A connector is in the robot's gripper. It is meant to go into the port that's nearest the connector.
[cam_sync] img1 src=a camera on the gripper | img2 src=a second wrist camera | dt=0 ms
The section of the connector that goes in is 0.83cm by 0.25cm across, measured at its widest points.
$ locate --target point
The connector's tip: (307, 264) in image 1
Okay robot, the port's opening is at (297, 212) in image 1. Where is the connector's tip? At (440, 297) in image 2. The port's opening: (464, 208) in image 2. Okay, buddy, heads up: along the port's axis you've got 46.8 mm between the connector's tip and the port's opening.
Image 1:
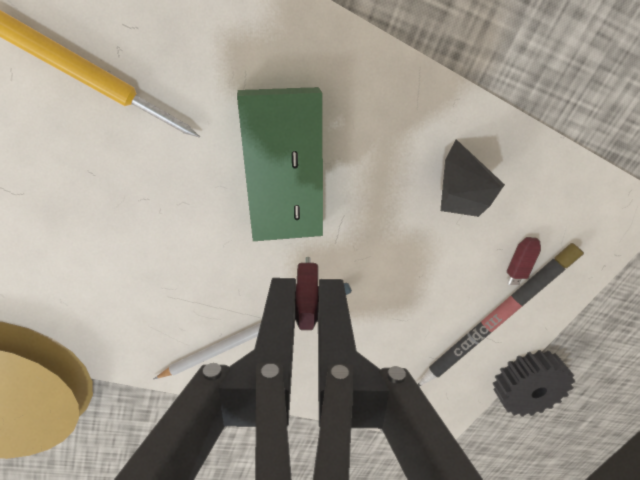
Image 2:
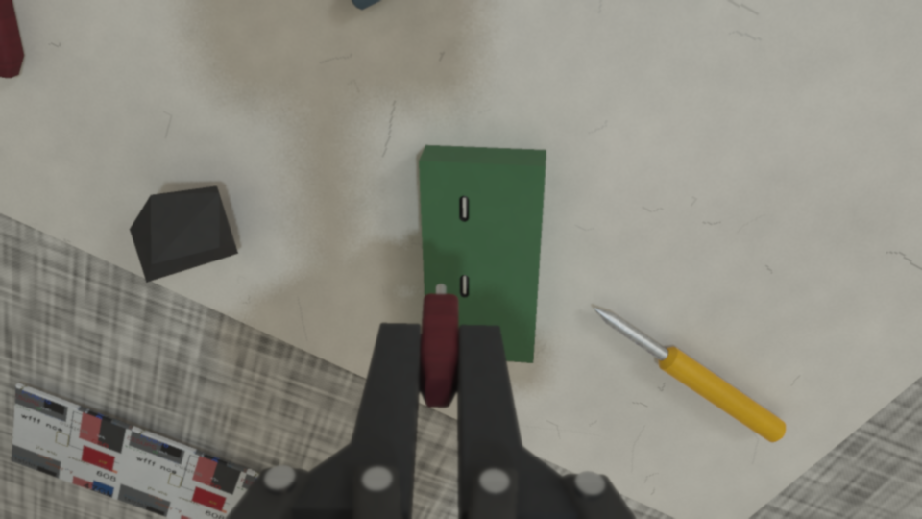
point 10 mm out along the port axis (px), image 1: (298, 222)
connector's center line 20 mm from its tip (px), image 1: (307, 295)
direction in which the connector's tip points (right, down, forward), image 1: [-0.01, -0.52, 0.85]
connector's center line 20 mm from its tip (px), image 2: (439, 349)
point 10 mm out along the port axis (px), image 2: (460, 224)
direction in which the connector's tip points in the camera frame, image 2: [-0.01, -0.52, 0.85]
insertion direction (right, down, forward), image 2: [0.12, -0.52, 0.84]
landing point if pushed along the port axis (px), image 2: (463, 209)
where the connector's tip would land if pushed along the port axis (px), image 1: (297, 212)
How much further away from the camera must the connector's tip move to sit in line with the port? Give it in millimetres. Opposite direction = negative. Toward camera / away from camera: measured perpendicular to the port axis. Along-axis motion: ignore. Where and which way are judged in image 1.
0.2
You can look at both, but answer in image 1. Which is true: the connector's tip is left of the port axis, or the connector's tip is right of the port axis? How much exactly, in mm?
0.2 mm right
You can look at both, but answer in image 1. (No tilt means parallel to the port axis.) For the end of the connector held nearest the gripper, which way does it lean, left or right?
left
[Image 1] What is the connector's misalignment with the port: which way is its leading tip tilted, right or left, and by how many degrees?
Right, 7.5 degrees
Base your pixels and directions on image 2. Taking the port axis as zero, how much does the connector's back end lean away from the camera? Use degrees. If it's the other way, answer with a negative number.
-1.8
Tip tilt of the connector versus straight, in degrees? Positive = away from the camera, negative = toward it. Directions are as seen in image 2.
+1.8°
